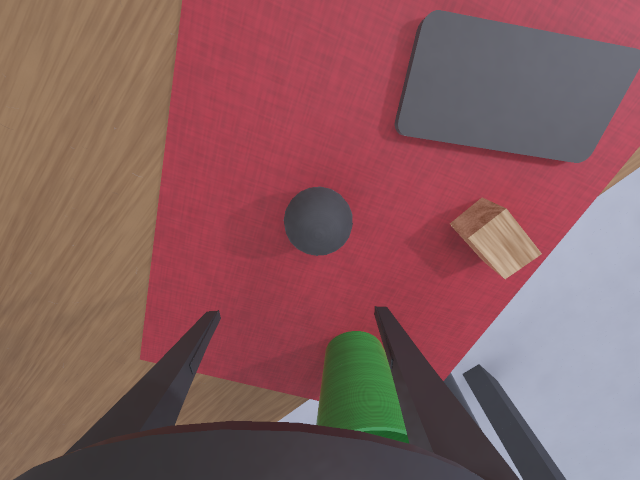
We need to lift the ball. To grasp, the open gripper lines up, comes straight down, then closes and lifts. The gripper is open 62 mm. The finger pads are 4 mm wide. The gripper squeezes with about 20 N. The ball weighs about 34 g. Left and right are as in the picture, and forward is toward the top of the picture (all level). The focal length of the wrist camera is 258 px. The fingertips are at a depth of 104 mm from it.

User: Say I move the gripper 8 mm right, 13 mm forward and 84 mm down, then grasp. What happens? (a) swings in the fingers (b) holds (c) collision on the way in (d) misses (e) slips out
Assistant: b
